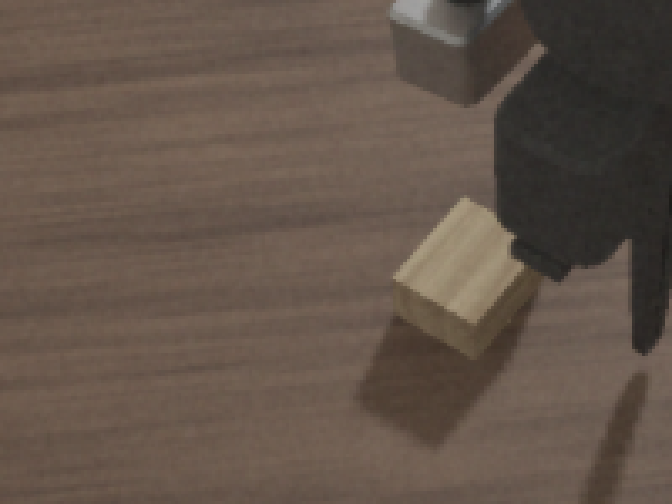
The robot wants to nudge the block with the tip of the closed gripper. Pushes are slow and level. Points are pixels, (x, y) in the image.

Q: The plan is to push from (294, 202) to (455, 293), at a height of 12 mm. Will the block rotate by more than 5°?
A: Yes.

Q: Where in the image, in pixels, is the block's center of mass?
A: (469, 277)

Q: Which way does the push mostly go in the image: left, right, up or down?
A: right
